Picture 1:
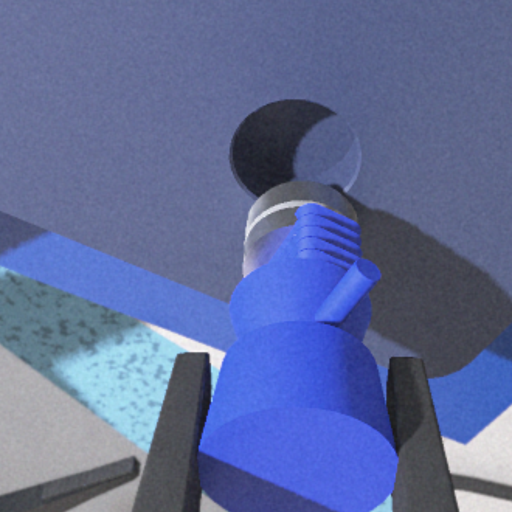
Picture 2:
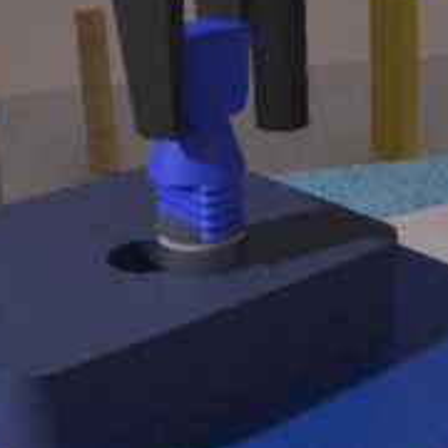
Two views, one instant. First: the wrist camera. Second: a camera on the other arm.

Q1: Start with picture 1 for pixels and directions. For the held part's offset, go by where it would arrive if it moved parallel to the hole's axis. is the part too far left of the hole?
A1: no
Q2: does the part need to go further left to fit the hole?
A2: yes
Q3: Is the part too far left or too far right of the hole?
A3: right
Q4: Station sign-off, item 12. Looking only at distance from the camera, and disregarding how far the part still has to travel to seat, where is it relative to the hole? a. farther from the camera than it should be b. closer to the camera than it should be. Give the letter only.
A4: a
